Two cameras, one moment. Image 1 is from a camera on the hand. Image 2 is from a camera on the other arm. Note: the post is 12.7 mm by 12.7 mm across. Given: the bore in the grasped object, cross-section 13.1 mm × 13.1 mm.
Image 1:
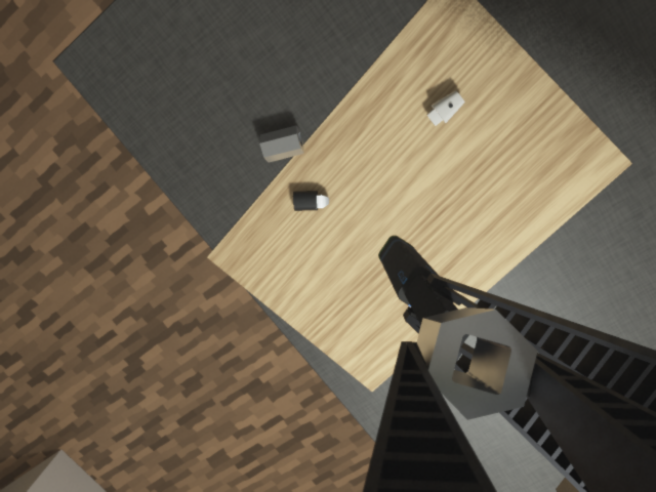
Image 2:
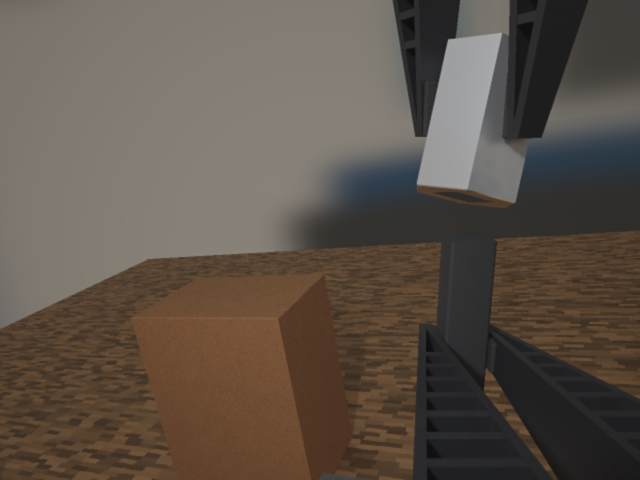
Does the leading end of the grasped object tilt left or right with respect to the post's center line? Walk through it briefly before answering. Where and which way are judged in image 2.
Leading end at (462, 197)
30 mm back along its center line: (485, 92)
If it were straight, that would be at (470, 85)
The difference has a component of 16.2 px right
At about 3.83 px/mm, that's 16.2 / 3.83 = 4.2 mm
Its tail end leans asin(4.2 / 30) = 8° that way, so its leading end points left
Answer: Left

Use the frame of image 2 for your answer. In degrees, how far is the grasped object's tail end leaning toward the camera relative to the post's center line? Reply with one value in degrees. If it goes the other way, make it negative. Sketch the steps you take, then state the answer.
If it were straight, the grasped object would be seen about 82° from end-on
It's seen about 97° from end-on
Its tail end leans 97 - 82 = 15° away from the camera, so its leading end points toward the camera
Answer: -15

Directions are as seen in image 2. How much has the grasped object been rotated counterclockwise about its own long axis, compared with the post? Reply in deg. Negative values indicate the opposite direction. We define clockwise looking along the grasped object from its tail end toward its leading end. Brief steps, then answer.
Across its leading end, its midline runs from (419, 185) to (503, 208)
Matched to the post, that would run from (414, 186) to (510, 207)
So it's rolled about 17° counterclockwise
Answer: 17
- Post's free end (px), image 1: (450, 332)
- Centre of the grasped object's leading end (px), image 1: (454, 349)
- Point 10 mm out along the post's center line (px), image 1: (457, 342)
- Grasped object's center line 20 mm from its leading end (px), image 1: (466, 355)
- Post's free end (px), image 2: (468, 236)
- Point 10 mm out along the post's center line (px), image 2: (470, 202)
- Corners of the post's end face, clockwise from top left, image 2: (441, 231), (483, 232), (498, 241), (451, 241)
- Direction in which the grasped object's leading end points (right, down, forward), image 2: [-0.21, 0.98, 0.03]
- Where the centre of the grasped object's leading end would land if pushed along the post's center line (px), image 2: (459, 236)
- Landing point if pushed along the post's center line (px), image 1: (446, 337)
